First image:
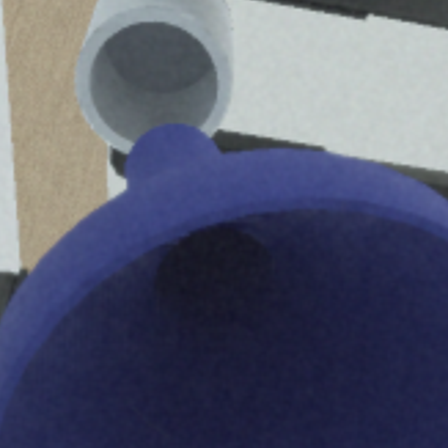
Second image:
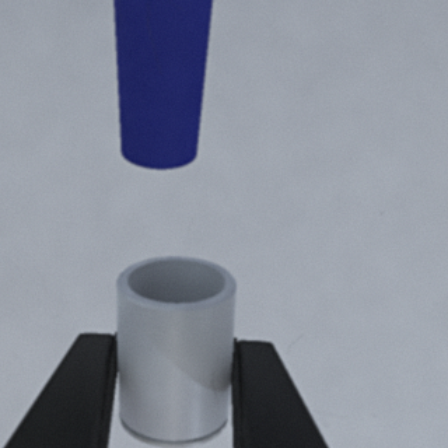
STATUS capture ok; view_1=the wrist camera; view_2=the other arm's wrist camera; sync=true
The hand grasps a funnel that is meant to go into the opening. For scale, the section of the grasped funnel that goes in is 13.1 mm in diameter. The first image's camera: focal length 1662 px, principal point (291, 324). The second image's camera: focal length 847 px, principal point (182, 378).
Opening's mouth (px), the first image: (153, 84)
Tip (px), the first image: (173, 170)
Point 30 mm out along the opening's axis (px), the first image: (140, 166)
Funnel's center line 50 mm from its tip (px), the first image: (248, 373)
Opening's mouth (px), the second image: (176, 280)
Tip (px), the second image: (159, 151)
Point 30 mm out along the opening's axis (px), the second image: (180, 78)
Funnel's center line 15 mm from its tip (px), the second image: (162, 40)
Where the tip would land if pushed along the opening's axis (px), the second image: (158, 290)
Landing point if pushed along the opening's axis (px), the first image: (180, 112)
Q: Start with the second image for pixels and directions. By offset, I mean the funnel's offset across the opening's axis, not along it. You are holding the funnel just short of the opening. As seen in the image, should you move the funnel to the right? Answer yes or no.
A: Yes
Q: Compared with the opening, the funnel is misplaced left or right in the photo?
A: Left
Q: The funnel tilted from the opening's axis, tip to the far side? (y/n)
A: Yes
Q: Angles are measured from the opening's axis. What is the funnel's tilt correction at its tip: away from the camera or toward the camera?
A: The tip needs 9° toward the camera.
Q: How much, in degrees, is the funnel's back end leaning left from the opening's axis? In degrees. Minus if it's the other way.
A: -1
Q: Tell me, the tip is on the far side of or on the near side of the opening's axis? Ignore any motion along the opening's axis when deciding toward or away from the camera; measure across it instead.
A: Near side
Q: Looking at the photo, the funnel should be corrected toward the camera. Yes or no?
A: No
